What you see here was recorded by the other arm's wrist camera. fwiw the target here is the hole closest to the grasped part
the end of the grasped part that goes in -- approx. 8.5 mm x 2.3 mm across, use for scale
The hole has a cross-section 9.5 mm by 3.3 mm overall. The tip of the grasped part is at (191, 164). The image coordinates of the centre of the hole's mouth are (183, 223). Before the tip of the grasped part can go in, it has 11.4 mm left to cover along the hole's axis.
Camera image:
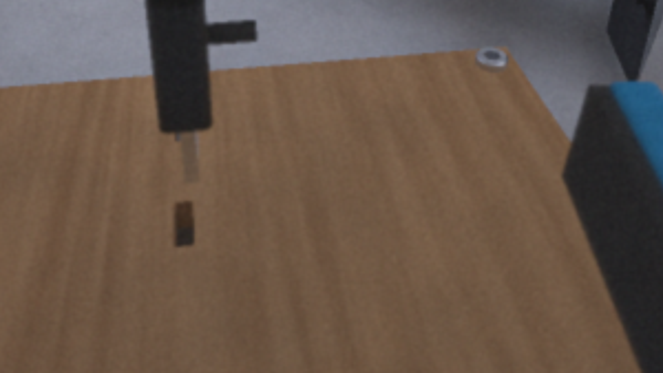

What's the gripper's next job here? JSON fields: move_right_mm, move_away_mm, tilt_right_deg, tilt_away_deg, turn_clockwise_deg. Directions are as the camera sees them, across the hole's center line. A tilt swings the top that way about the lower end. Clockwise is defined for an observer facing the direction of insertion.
{"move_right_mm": -2.1, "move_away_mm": -1.0, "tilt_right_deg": 0, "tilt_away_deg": 0, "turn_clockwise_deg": 0}
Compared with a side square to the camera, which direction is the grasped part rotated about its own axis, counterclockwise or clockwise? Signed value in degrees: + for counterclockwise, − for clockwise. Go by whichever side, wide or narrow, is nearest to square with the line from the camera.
-3
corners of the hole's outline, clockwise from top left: (173, 202), (193, 200), (194, 245), (173, 247)
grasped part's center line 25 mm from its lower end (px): (180, 32)
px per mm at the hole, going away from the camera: 4.7
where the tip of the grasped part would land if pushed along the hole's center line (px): (196, 216)
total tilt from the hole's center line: 0 degrees
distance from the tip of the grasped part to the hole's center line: 2.3 mm
